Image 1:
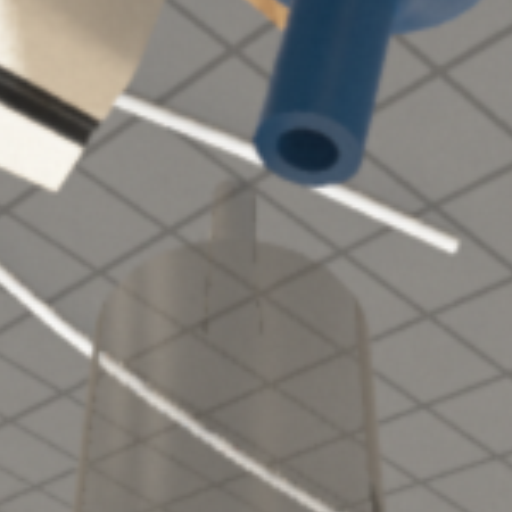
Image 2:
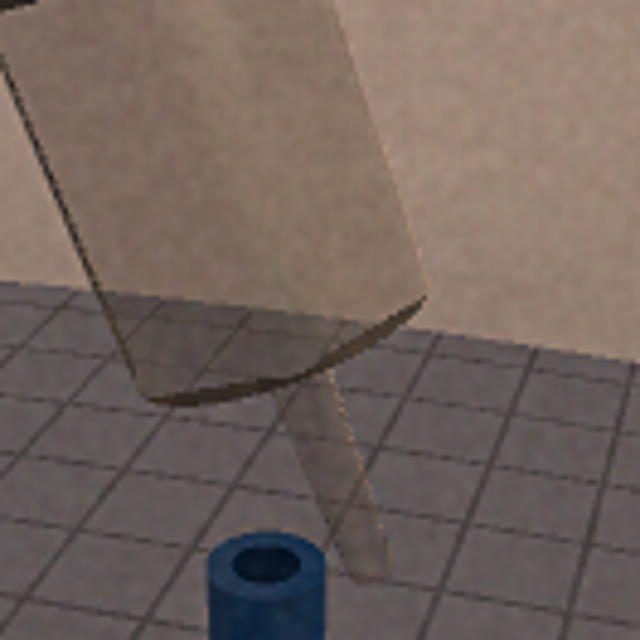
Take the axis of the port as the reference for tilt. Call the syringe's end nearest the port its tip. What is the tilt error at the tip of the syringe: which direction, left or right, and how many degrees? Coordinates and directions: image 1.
Left, 9°
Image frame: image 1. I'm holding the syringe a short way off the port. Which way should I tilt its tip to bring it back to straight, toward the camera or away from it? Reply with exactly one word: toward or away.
toward
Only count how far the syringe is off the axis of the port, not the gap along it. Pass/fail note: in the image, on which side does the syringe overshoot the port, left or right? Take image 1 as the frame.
Left
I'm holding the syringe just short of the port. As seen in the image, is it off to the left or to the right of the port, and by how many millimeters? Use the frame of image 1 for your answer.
To the left, 5.5 mm
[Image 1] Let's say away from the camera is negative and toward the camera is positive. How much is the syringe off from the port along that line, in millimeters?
-7.7 mm
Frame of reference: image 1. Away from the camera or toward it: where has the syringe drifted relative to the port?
Away from it
